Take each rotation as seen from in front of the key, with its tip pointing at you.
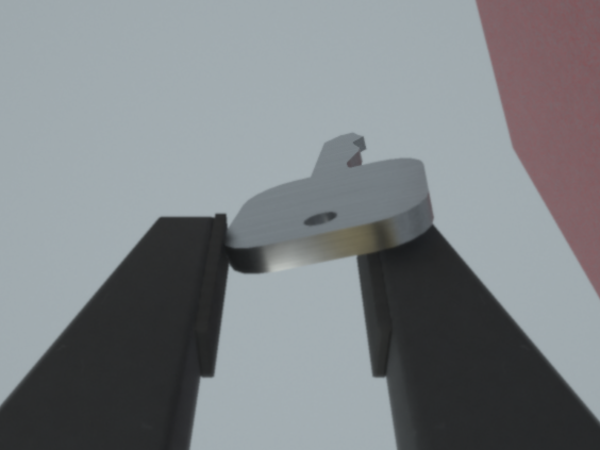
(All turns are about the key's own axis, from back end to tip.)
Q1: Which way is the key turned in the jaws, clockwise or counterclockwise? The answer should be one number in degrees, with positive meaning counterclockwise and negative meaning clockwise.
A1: -16
